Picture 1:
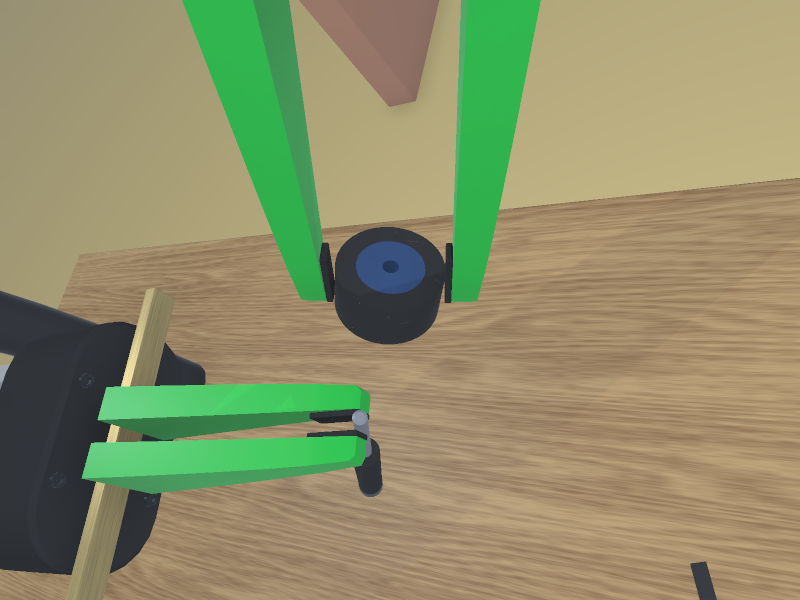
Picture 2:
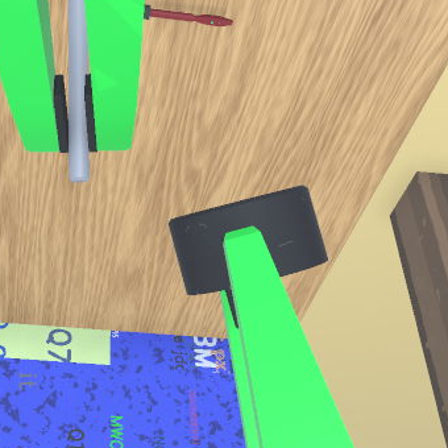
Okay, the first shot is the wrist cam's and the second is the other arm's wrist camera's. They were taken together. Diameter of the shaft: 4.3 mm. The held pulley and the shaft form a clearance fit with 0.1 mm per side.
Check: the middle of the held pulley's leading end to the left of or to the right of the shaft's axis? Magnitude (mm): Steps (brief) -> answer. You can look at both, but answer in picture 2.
Leading end at (236, 202), shaft at (79, 181)
Gap along the axis ≈ 4.3 mm
Pushed straight on, it lands at (235, 181)
Its miss has a component of 156.3 px right
Scale that way ≈ 4.78 px/mm
Offset = 156.3 / 4.78 = 32.7 mm
So: right, 32.7 mm

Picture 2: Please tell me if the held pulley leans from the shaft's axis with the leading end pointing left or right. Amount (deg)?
left, 14 degrees

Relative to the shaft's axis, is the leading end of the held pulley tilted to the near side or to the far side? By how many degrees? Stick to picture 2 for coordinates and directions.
near side, 4 degrees

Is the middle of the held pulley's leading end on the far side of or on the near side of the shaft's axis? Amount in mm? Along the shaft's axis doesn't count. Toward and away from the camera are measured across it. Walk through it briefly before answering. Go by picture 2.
Picture 2: leading end at (236, 202), shaft at (79, 181)
Picture 1: leading end at (386, 303), shaft at (359, 416)
Let g be the gap along the axis, d the offset away from picture 2's camera, and s the offset to the right in picture 2
s ≈ 32.7 mm
In picture 2 it looks 4.6 mm out along the axis: 0.99 g + 0.12 d - 0.01 s = 4.6
In picture 1 it looks 13.0 mm across the axis (right is positive): 0.97 d + 0.23 s = 13.0
Solving: g = 4.3 mm, d = 5.6 mm
So: far side, 5.6 mm

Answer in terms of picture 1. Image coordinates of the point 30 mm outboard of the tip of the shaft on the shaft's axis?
(354, 383)

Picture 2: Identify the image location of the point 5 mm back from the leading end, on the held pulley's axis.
(242, 225)

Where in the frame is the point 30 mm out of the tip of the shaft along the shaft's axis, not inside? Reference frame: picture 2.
(80, 328)

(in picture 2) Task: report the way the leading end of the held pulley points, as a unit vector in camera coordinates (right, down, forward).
[-0.25, -0.96, 0.12]

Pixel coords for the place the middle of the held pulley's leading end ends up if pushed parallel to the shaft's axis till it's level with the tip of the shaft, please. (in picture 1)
(386, 309)
